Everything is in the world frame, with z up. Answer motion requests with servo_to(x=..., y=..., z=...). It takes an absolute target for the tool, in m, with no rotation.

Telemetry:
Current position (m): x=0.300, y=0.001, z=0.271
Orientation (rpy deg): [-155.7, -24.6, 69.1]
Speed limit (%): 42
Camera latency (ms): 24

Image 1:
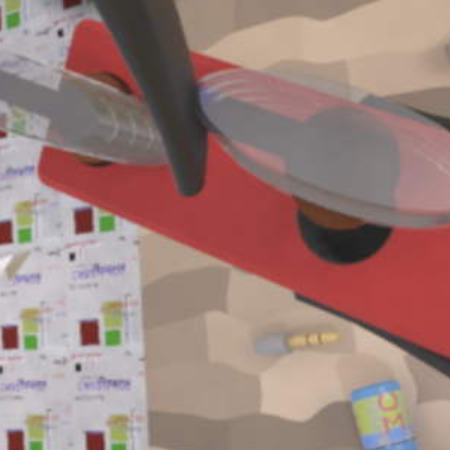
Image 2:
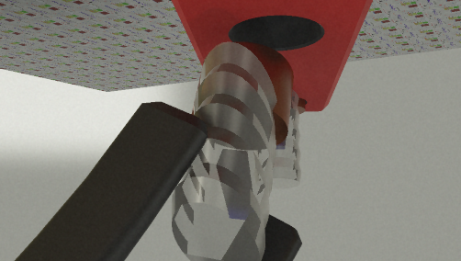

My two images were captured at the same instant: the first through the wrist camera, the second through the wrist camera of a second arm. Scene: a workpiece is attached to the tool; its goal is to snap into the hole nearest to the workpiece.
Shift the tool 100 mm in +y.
servo_to(x=0.300, y=0.101, z=0.271)
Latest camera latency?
24 ms
